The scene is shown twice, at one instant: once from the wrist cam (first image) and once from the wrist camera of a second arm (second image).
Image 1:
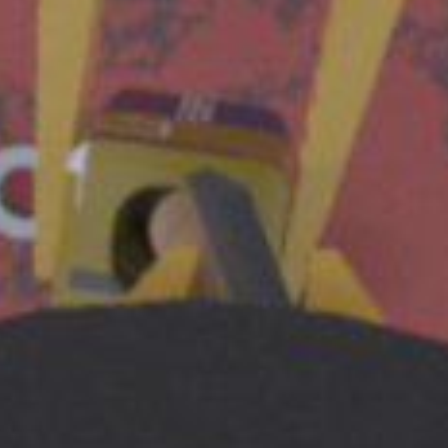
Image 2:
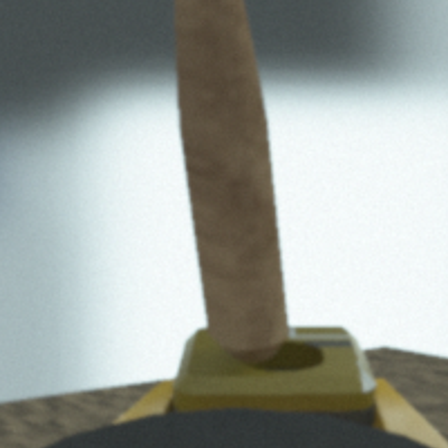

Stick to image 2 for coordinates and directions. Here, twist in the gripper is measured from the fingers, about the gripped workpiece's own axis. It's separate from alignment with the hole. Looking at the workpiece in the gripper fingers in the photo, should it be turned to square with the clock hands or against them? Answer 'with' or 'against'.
with
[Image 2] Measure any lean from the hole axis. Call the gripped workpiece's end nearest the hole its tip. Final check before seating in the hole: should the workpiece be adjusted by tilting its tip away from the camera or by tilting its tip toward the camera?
It should be adjusted by tilting its tip 11° toward the camera.
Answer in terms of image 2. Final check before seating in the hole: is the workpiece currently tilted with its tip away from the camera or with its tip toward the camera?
It is tilted with its tip 11° away from the camera.
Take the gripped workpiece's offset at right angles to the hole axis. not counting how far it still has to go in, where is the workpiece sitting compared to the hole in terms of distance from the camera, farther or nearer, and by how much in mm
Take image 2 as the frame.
nearer, 2.1 mm
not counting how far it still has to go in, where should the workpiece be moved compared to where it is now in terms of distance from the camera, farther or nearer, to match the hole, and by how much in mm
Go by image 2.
farther, 2.1 mm
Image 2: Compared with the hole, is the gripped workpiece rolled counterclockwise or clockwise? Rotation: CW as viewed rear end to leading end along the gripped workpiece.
counterclockwise
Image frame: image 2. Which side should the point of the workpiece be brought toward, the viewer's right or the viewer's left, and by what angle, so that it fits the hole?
The viewer's left, 6°
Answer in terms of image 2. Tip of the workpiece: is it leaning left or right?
Right.
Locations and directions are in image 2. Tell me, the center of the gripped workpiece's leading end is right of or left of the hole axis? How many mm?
left, 5.4 mm
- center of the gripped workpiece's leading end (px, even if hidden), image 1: [195, 241]
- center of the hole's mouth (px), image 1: [159, 245]
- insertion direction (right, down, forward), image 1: [0.00, -0.25, 0.97]
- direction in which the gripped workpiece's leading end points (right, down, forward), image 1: [-0.13, -0.08, 0.99]
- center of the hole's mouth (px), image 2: [281, 355]
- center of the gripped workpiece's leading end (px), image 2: [250, 349]
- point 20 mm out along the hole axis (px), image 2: [281, 243]
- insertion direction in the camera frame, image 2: [0.00, 0.96, 0.27]
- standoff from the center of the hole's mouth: 1.6 mm
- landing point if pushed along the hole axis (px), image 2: [250, 358]
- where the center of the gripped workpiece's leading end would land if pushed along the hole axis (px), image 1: [196, 238]
